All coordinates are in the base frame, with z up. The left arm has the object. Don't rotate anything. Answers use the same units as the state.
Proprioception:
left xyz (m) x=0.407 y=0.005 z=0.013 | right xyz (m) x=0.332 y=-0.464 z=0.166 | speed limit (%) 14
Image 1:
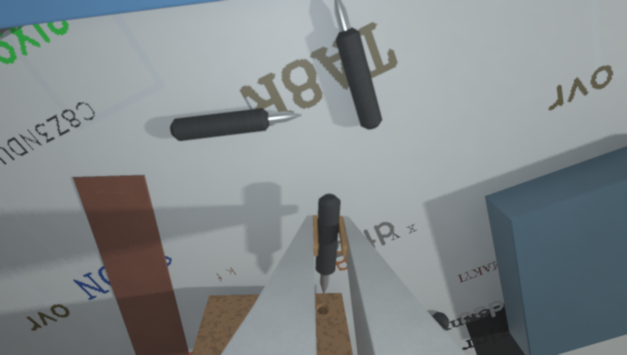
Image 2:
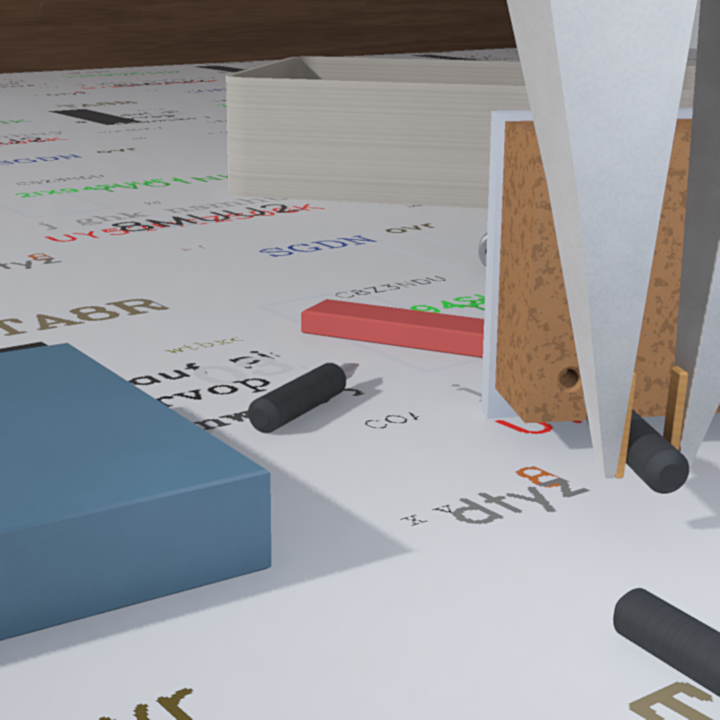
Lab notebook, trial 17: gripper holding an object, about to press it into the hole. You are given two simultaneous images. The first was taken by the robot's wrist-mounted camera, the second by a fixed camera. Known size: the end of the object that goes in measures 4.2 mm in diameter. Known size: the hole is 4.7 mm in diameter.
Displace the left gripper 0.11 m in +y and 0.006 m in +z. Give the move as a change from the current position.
x=0.000 y=0.110 z=0.006
